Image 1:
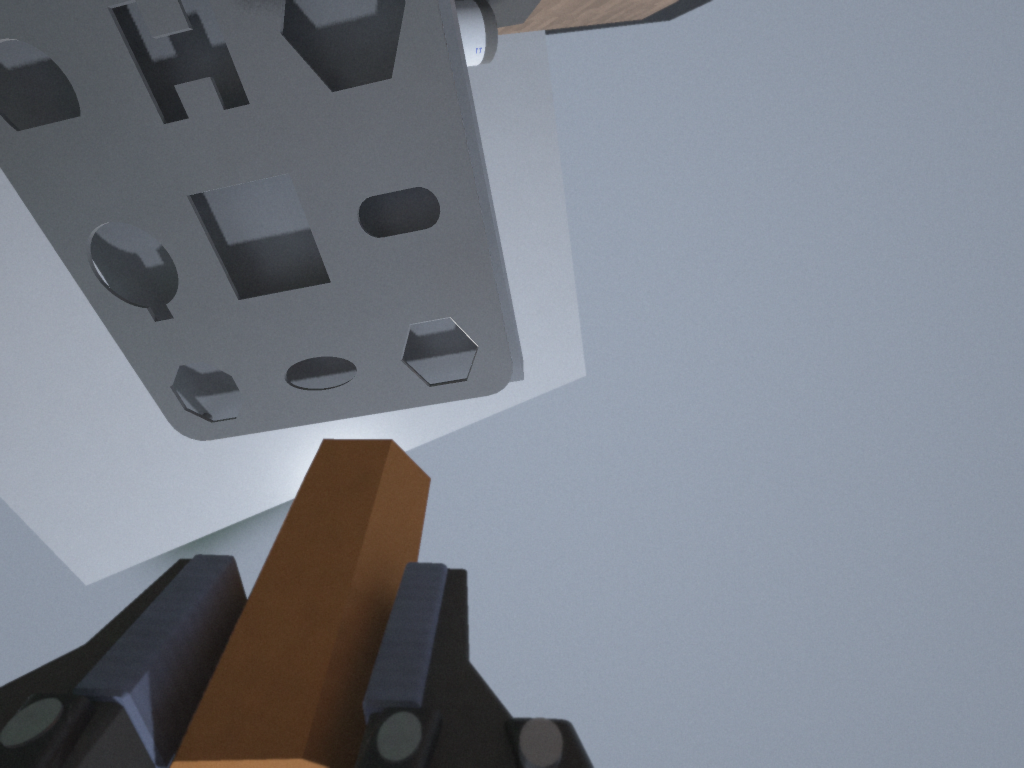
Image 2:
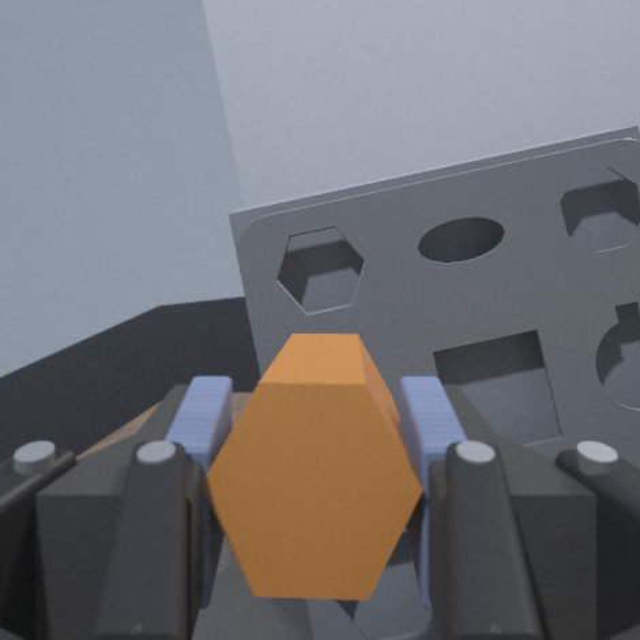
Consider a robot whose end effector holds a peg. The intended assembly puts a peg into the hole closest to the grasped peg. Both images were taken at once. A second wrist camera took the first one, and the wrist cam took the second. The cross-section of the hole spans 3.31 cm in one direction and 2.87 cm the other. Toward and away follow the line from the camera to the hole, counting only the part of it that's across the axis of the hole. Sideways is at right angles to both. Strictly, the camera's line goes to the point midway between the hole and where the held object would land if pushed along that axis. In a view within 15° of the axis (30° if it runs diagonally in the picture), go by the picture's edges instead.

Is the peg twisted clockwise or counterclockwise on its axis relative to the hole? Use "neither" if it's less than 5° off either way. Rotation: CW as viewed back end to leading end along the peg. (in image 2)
clockwise
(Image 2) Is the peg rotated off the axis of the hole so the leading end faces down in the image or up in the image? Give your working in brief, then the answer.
Leading end at (325, 394)
50 mm back along its center line: (312, 481)
If it were straight, that would be at (324, 545)
The difference has a component of 61.6 px up in the image
At about 8.01 px/mm, that's 61.6 / 8.01 = 7.7 mm
Its back end leans asin(7.7 / 50) = 9° that way, so its leading end points down in the image
=> down
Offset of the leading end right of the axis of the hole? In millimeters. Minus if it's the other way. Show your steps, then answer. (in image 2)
Leading end at (325, 394), hole at (320, 270)
Gap along the axis ≈ 91.6 mm
Pushed straight in, it lands at (325, 297)
Its miss has a component of 4.5 px right
Scale that way ≈ 2.71 px/mm
Offset = 4.5 / 2.71 = 1.7 mm
=> 1.7
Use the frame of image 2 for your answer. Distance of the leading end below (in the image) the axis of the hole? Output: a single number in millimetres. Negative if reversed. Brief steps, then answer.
Leading end at (325, 394), hole at (320, 270)
Gap along the axis ≈ 91.6 mm
Pushed straight in, it lands at (325, 297)
Its miss has a component of 26.7 px down in the image
Scale that way ≈ 2.76 px/mm
Offset = 26.7 / 2.76 = 9.7 mm
=> 9.7
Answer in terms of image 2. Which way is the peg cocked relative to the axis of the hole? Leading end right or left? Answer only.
right
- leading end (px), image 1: (367, 478)
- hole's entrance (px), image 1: (439, 353)
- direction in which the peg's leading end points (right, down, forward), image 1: [-0.02, -0.60, 0.80]
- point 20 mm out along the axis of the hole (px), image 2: (320, 281)
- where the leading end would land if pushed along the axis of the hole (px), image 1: (434, 331)
